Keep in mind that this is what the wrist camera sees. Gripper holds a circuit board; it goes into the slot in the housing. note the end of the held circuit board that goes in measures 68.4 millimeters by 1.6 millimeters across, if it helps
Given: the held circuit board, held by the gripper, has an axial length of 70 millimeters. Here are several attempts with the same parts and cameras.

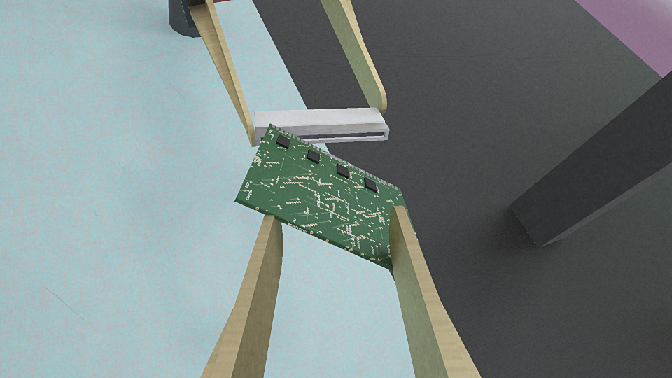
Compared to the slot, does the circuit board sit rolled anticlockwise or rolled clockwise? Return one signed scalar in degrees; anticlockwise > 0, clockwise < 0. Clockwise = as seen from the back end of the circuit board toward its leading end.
-27
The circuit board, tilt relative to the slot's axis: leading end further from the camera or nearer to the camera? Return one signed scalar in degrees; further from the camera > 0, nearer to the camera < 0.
13
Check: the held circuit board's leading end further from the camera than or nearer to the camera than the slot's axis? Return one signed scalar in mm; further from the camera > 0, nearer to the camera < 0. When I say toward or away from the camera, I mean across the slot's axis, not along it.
-9.5
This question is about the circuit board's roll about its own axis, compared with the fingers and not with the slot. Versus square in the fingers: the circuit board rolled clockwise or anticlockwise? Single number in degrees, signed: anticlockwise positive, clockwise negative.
-30
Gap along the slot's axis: 36.6 mm

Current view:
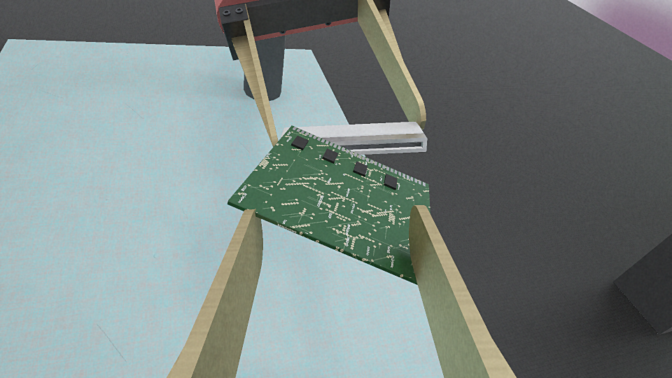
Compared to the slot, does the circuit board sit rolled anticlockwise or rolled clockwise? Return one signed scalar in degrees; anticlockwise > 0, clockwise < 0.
-23
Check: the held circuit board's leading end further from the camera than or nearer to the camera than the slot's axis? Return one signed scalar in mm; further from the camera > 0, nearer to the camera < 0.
-2.1
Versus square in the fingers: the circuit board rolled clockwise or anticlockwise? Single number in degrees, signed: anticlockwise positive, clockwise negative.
-22
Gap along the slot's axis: 16.9 mm
